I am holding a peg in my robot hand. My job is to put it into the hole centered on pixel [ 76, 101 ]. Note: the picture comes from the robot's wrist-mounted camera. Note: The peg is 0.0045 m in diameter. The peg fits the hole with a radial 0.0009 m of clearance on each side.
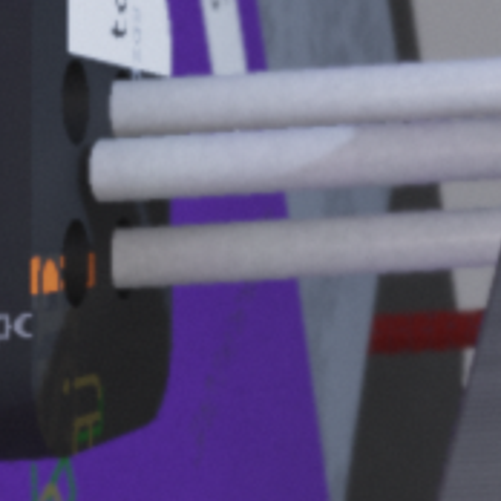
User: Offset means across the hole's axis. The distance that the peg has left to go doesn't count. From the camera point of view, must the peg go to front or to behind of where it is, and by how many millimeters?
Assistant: To front, 1.9 mm
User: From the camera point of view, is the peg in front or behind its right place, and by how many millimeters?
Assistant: Behind, 1.9 mm
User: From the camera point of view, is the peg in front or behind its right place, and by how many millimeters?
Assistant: Behind, 1.9 mm
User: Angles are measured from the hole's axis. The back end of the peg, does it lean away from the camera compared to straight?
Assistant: No
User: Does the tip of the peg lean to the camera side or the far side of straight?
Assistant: It leans to the far side, by 2°.
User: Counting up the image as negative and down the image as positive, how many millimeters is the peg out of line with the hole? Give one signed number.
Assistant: +5.1 mm
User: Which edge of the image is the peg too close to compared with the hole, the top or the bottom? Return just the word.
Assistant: bottom
